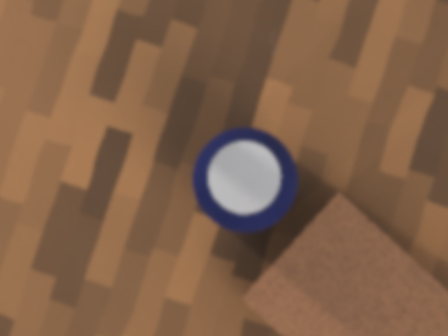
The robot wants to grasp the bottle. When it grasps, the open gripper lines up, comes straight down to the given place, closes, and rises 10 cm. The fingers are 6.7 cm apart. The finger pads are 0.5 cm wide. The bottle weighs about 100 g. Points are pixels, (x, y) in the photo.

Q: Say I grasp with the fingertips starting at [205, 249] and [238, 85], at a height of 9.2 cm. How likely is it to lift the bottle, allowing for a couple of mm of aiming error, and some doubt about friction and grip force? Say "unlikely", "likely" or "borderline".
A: borderline
